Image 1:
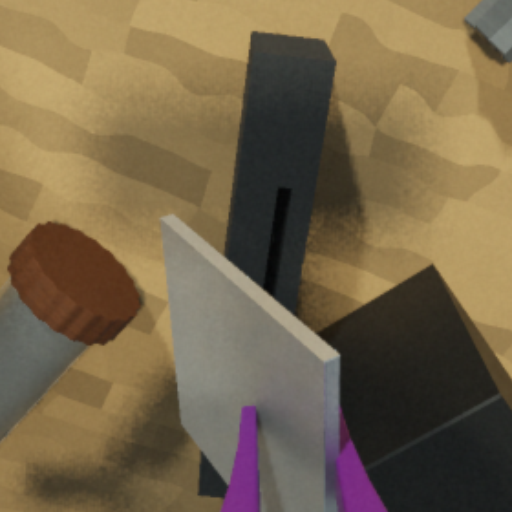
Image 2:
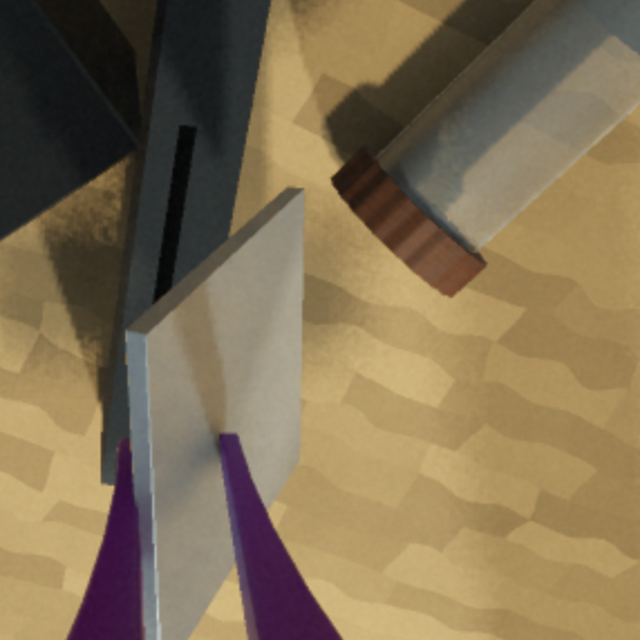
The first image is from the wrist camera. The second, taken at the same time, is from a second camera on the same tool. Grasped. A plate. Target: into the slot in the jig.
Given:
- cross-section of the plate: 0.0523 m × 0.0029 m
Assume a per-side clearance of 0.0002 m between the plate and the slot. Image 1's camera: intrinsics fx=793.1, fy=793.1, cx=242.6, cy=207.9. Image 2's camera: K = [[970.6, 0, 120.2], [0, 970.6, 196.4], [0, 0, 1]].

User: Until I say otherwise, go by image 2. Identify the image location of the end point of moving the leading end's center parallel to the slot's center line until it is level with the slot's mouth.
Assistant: (274, 269)
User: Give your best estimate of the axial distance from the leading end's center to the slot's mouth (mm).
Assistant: 23
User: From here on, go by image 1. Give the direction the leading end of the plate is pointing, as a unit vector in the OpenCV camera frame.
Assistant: [-0.50, -0.35, 0.79]
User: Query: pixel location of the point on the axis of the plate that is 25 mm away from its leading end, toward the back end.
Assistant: (233, 387)
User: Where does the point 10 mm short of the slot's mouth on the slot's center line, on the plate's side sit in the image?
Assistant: (271, 308)
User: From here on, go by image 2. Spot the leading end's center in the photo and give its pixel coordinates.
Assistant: (294, 328)
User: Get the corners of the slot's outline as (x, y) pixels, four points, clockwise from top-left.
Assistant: (179, 124), (197, 126), (158, 369), (142, 367)
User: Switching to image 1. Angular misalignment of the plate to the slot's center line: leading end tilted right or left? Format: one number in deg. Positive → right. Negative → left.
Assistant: -29
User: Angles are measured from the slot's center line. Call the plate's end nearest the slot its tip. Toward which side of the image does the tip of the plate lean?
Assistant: Left
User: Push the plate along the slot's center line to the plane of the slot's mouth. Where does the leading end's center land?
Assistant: (183, 275)
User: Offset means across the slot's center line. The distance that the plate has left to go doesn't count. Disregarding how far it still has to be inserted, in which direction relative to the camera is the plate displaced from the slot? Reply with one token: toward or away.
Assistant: toward
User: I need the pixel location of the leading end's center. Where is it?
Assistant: (177, 325)
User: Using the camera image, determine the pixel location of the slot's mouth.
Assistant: (269, 288)
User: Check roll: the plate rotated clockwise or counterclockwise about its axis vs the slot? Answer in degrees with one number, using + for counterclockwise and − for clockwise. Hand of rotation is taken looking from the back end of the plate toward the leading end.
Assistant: 10
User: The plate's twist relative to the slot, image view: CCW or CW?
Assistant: CCW
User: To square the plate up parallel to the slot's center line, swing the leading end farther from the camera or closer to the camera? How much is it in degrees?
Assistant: 1° farther
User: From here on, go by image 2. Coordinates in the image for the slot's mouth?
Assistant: (168, 253)
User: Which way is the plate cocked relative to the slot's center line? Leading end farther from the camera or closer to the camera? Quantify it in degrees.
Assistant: 9° farther
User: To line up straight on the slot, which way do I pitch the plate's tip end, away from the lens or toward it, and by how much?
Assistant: Toward the lens, 9°
